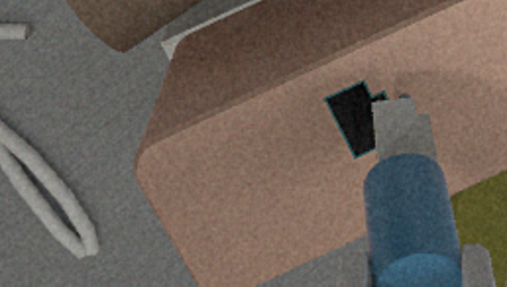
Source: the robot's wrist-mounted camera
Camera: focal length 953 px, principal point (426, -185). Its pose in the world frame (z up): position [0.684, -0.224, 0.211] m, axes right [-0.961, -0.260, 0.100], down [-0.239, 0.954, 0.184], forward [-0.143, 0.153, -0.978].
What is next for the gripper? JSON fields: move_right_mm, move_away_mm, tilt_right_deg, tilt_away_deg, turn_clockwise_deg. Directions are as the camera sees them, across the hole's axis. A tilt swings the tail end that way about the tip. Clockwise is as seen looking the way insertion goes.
{"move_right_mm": -5.6, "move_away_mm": 2.7, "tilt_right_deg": -1, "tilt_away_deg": -10, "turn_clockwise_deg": -20}
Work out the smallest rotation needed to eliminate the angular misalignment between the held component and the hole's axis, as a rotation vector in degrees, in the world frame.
[10, 4, 0]
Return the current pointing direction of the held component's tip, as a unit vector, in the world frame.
[0.08, -0.17, -0.98]
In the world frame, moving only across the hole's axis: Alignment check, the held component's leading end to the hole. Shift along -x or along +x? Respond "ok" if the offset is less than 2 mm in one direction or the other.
+x
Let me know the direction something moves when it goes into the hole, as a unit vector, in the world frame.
[0.00, 0.00, -1.00]
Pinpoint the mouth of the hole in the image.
(359, 119)
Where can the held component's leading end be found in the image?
(395, 128)
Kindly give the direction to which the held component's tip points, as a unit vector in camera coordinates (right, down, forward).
[-0.13, -0.36, 0.93]
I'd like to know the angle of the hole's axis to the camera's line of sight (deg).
28.3 deg
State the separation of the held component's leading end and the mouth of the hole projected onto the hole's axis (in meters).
0.0092 m
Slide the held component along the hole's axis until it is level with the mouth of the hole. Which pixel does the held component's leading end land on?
(391, 101)
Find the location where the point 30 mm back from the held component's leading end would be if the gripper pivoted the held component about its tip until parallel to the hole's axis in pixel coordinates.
(410, 246)
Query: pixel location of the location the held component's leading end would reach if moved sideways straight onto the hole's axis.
(361, 148)
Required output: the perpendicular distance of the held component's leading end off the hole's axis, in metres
0.0062 m
